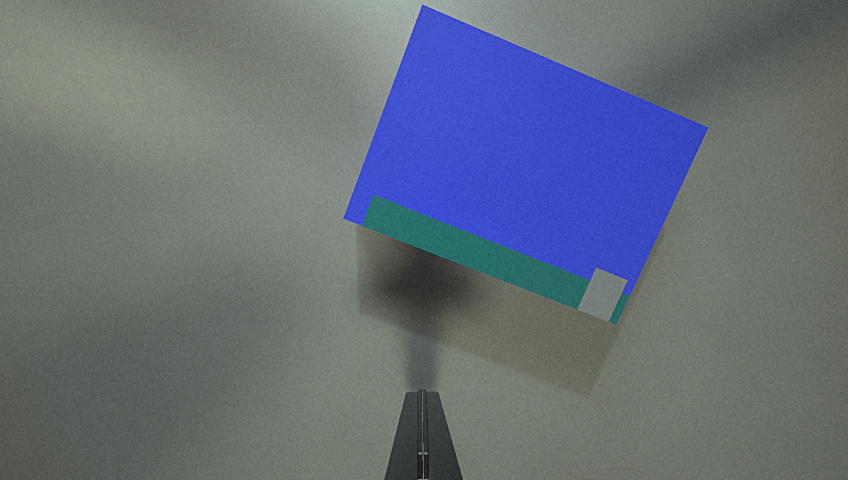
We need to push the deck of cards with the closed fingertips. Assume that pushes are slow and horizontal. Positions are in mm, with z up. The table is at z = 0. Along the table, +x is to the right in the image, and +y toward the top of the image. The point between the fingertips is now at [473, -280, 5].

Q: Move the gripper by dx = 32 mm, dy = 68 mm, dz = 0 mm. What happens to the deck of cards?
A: It slides, and turns counterclockwise by about 20° (seen from above).

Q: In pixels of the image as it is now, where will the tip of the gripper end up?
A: [528, 184]

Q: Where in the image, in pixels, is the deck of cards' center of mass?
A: [515, 176]

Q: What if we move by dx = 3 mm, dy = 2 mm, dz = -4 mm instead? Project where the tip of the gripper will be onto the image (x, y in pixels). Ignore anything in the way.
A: [431, 387]

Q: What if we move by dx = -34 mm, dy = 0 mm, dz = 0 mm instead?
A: [316, 400]

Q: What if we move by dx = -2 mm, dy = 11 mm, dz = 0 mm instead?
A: [414, 365]

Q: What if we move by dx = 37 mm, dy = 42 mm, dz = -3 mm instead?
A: [537, 268]
